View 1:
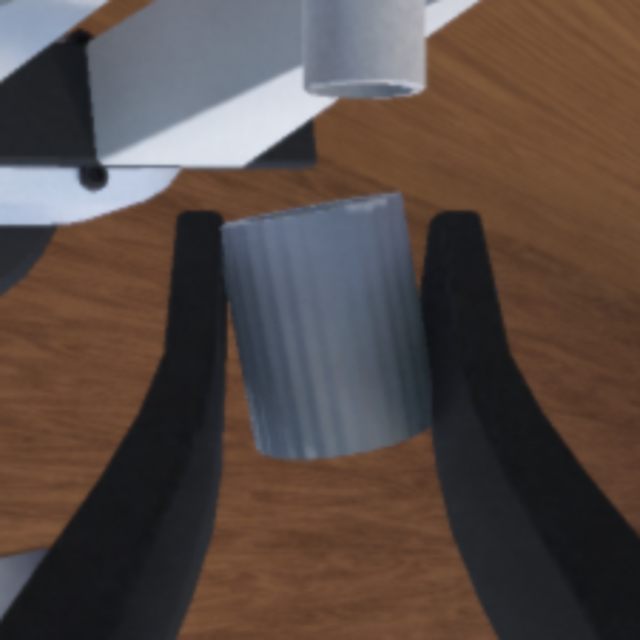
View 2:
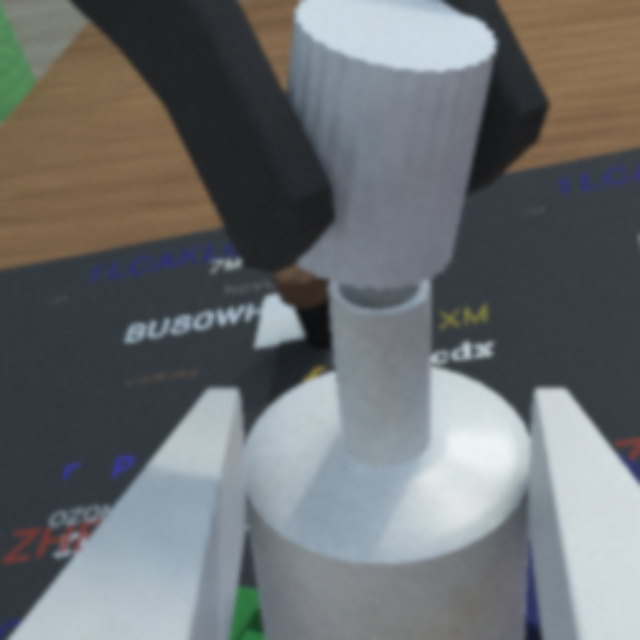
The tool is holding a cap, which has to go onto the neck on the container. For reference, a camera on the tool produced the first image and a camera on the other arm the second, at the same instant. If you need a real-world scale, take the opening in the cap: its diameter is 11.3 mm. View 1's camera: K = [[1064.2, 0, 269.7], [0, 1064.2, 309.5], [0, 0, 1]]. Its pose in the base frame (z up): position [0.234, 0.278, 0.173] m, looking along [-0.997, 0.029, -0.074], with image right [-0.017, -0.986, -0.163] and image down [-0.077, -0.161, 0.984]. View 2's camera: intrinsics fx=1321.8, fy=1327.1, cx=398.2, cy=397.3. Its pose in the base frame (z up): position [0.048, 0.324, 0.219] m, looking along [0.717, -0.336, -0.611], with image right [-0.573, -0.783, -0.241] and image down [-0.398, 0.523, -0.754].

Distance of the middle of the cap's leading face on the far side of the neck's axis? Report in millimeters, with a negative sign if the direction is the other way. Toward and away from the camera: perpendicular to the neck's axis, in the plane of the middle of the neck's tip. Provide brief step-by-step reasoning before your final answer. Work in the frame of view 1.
View 1: leading end at (307, 209), neck at (363, 91)
View 2: leading end at (362, 238), neck at (379, 284)
Let g be the gap along the axis, d the offset away from view 1's camera, and s the offset to the right in view 1
s ≈ -4.8 mm
In view 1 it looks 10.1 mm out along the axis: 0.99 g + 0.13 d = 10.1
In view 2 it looks -1.4 mm across the axis (right is positive): 0.59 d + 0.81 s = -1.4
Solving: g = 9.6 mm, d = 4.2 mm
Answer: 4.2
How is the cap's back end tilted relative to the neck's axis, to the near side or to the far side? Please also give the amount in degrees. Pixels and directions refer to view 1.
far side, 4°
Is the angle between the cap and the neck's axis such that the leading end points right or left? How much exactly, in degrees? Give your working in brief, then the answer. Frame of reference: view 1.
Leading end at (307, 209)
20 mm back along its center line: (346, 428)
If it were straight, that would be at (306, 435)
The difference has a component of 39.7 px right
At about 11.17 px/mm, that's 39.7 / 11.17 = 3.6 mm
Its back end leans asin(3.6 / 20) = 10° that way, so its leading end points left
Answer: left, 10°
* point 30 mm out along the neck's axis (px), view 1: (361, 448)
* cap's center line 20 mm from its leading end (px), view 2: (396, 28)
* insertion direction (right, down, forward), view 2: [0.03, 0.76, 0.65]
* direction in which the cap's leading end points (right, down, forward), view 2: [-0.16, 0.79, 0.60]
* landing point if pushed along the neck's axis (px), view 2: (366, 323)
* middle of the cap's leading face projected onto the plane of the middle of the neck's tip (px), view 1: (307, 98)
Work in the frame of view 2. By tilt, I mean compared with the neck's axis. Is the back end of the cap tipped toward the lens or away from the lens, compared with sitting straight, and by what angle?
Away from the lens, 3°
